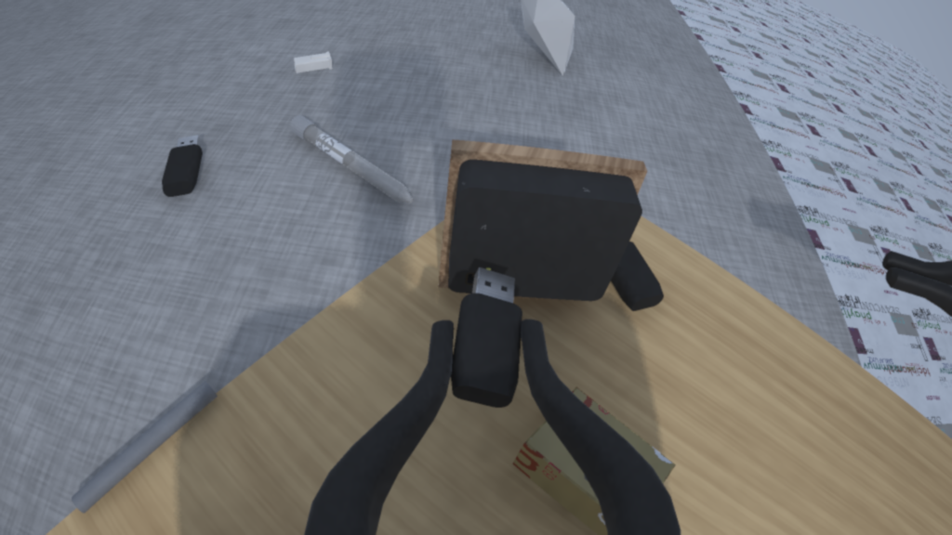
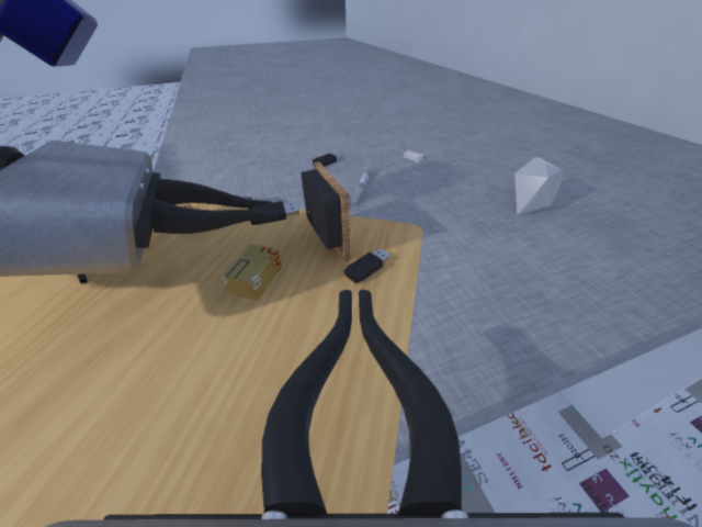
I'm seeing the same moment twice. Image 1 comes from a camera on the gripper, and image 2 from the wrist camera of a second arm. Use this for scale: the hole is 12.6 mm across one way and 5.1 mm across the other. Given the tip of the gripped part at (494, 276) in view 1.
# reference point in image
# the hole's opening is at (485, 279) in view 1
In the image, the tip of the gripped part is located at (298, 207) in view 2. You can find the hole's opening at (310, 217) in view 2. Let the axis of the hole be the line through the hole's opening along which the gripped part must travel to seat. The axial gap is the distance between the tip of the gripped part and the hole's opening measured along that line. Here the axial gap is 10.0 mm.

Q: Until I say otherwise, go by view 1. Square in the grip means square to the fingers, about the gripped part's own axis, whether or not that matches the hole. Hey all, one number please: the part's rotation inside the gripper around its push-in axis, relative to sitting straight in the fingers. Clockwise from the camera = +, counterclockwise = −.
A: 20°
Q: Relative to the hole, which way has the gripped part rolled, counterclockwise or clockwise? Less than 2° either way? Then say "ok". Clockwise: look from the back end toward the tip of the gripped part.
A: clockwise
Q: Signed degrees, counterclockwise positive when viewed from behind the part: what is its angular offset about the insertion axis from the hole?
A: -13
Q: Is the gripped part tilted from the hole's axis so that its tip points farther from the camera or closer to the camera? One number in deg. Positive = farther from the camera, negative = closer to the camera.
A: 1
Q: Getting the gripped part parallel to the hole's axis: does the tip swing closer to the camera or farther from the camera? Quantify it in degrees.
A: closer, 1°
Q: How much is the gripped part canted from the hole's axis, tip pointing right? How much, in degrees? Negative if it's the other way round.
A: 6
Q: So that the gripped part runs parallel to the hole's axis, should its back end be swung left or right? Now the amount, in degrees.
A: right, 6°
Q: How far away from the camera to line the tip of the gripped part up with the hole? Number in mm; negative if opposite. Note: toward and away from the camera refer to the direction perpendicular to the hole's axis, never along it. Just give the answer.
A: 13.8
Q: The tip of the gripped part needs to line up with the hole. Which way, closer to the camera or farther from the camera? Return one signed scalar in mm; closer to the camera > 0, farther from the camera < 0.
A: -13.8
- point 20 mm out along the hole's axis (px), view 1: (486, 327)
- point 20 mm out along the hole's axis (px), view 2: (289, 222)
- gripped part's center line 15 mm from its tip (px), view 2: (281, 210)
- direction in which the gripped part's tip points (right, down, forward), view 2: [0.95, -0.23, 0.23]
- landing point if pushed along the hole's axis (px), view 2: (308, 204)
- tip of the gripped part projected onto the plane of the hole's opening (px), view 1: (494, 252)
